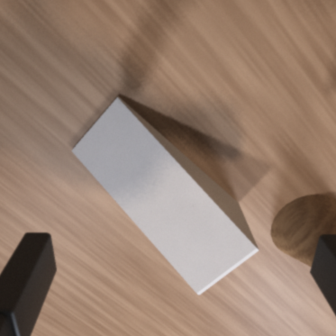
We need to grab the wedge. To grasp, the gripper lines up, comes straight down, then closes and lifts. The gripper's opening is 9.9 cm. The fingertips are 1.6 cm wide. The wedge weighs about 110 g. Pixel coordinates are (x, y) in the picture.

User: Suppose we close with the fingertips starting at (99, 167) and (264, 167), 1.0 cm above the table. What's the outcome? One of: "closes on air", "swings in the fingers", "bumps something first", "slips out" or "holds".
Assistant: bumps something first
